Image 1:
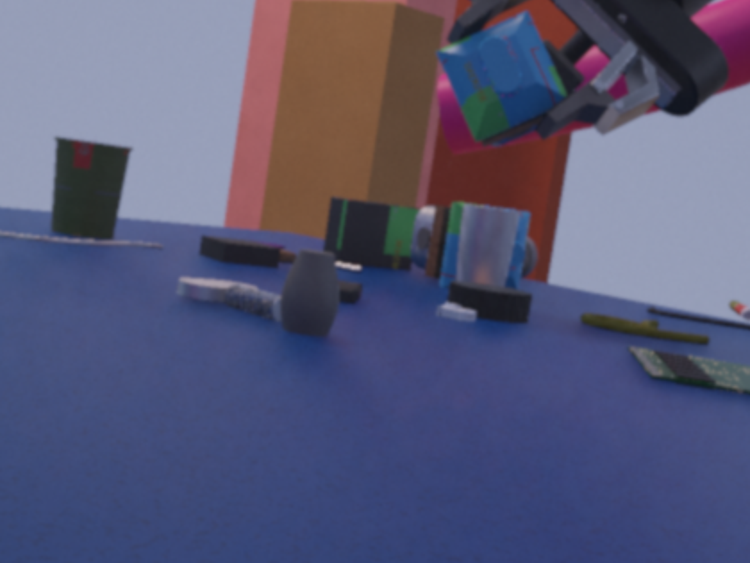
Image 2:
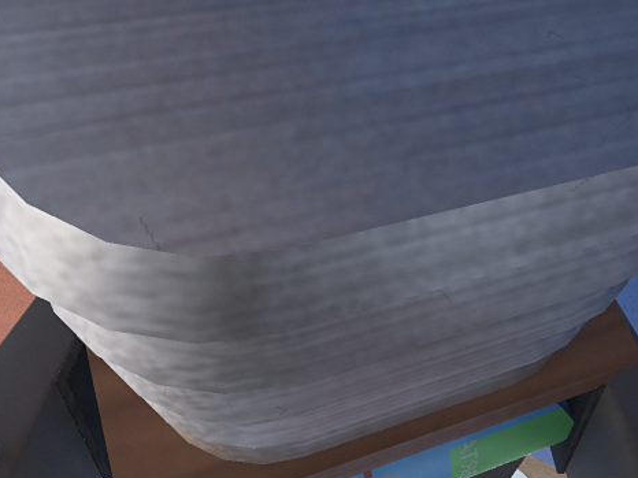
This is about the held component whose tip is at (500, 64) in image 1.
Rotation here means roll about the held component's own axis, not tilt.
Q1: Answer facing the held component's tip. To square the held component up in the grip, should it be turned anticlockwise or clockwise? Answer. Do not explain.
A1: anticlockwise

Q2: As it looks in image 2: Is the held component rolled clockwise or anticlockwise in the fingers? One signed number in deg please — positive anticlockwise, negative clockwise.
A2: 19.3

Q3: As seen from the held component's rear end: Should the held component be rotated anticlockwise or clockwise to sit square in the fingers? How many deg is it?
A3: 19.3 degrees clockwise

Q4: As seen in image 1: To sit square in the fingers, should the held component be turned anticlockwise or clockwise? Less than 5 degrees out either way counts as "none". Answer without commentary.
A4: anticlockwise
